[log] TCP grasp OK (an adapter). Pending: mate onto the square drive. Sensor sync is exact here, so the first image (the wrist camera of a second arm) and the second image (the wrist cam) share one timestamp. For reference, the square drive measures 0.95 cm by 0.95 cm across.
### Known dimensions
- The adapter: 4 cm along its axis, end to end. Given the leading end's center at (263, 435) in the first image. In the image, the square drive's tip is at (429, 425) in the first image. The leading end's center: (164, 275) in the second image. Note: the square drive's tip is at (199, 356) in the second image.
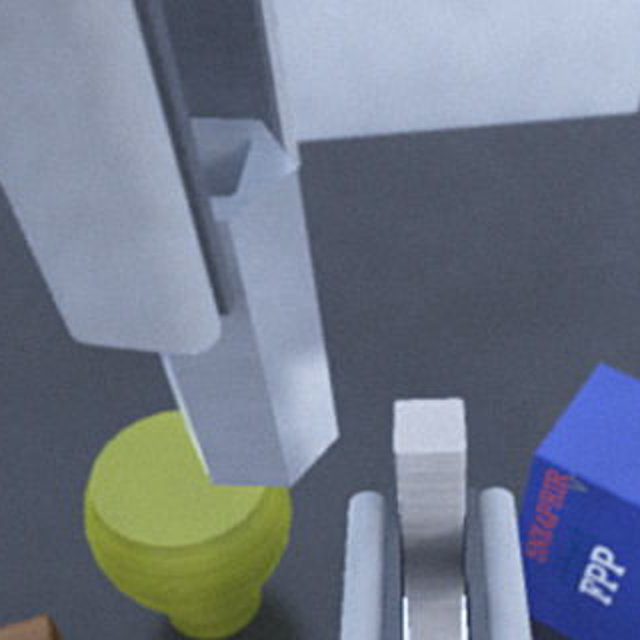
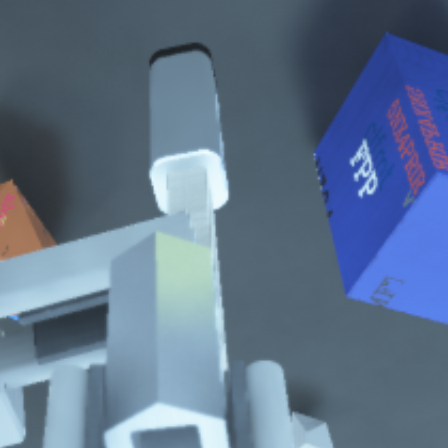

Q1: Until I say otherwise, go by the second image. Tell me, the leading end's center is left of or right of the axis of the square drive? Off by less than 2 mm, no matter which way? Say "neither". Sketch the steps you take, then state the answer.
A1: Leading end at (164, 275), square drive at (199, 356)
Gap along the axis ≈ 1.4 mm
Pushed straight on, it lands at (164, 270)
Its miss has a component of 31.6 px left
Scale that way ≈ 5.43 px/mm
Offset = 31.6 / 5.43 = 5.8 mm
=> left

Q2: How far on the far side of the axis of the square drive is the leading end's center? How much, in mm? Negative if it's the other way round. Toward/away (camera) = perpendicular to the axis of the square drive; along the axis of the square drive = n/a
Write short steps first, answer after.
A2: The second image: leading end at (164, 275), square drive at (199, 356)
The first image: leading end at (263, 435), square drive at (429, 425)
Let g be the gap along the axis, d the offset away from the second image's camera, and s the offset to the right in the second image
s ≈ -5.8 mm
In the second image it looks -14.5 mm out along the axis: 0.7 g + 0.72 d + 0.02 s = -14.5
In the first image it looks -22.1 mm across the axis (right is positive): 0.99 d + 0.17 s = -22.1
Solving: g = 1.4 mm, d = -21.3 mm
=> -21.3

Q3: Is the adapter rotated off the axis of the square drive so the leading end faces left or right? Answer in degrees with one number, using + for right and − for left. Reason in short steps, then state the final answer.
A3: Leading end at (164, 275)
30 mm back along its center line: (167, 400)
If it were straight, that would be at (167, 400)
The difference has a component of 0.0 px right
At about 6.58 px/mm, that's 0.0 / 6.58 = 0.0 mm
Its tail end leans asin(0.0 / 30) = 0° that way
=> 0

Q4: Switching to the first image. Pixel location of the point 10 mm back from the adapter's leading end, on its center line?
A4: (249, 382)

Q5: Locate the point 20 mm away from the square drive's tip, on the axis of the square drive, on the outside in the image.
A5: (426, 312)

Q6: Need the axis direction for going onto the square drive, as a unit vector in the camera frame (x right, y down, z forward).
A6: [0.01, 0.62, 0.79]

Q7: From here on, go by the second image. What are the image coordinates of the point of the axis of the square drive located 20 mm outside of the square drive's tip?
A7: (204, 435)

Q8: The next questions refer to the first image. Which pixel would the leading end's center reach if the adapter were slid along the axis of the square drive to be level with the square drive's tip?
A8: (265, 442)

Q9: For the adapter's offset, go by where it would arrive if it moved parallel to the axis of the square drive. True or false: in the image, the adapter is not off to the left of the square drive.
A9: False
